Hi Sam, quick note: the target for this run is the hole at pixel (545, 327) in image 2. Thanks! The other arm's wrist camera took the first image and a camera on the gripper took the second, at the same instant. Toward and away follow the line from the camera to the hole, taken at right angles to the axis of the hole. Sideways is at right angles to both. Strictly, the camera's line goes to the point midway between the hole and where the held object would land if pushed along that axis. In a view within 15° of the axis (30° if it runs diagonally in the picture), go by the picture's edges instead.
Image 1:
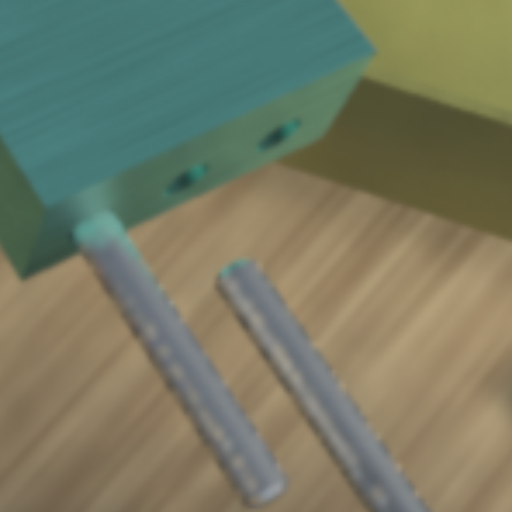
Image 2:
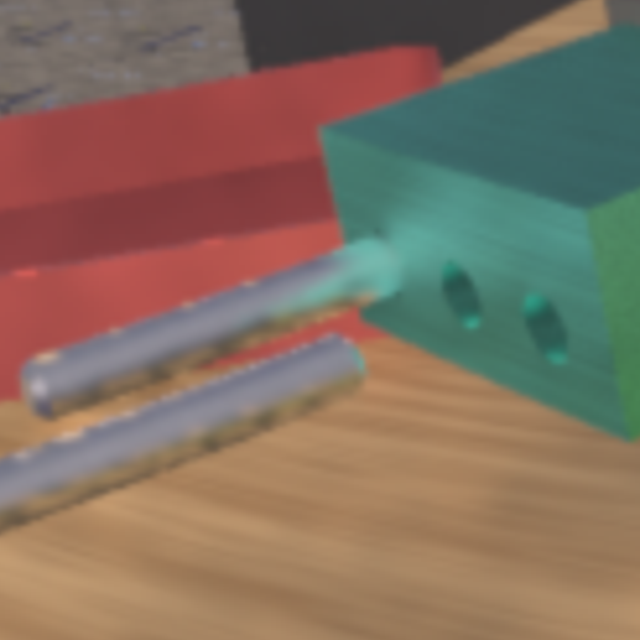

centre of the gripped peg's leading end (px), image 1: (231, 267)
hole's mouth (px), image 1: (279, 135)
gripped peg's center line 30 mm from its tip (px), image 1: (370, 469)
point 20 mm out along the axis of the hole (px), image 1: (369, 258)
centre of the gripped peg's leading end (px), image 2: (354, 360)
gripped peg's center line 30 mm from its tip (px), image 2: (68, 471)
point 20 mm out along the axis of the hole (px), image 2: (358, 406)
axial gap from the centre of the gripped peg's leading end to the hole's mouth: 12.4 mm
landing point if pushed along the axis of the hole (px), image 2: (462, 316)
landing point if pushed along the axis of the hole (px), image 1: (178, 190)
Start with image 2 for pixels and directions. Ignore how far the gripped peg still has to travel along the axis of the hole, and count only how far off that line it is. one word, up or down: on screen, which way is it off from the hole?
up
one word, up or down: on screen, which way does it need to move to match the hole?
down
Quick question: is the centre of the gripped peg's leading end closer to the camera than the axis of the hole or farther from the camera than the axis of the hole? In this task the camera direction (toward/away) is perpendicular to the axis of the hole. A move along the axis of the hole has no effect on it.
farther
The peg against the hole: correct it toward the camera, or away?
toward the camera
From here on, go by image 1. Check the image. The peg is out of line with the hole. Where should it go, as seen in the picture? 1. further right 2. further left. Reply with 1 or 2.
1
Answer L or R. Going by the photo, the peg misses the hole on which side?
L
